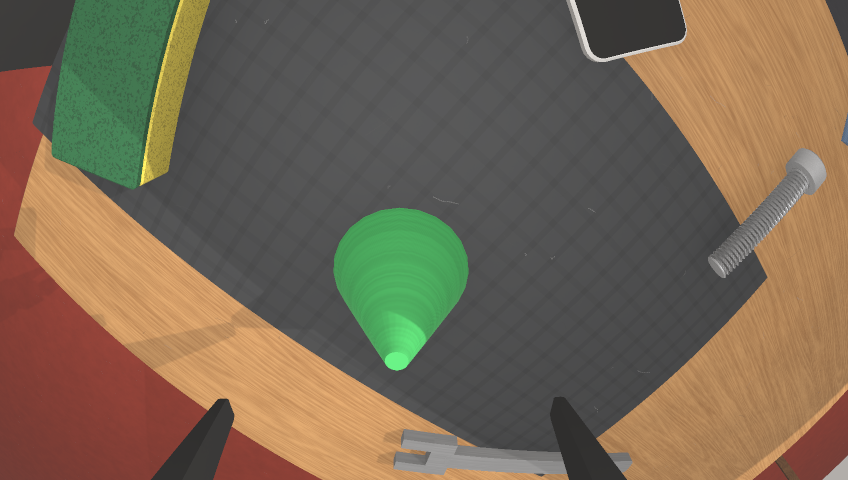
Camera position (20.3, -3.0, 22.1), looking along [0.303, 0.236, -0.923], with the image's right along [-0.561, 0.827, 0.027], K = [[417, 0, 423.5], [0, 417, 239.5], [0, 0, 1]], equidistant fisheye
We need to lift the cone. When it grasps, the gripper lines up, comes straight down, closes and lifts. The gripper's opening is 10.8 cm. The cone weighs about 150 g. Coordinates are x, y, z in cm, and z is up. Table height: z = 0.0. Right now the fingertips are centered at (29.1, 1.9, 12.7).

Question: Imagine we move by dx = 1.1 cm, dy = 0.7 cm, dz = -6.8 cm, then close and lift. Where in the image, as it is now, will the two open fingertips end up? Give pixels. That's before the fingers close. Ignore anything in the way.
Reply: (284, 328) and (508, 325)

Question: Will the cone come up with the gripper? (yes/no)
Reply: yes
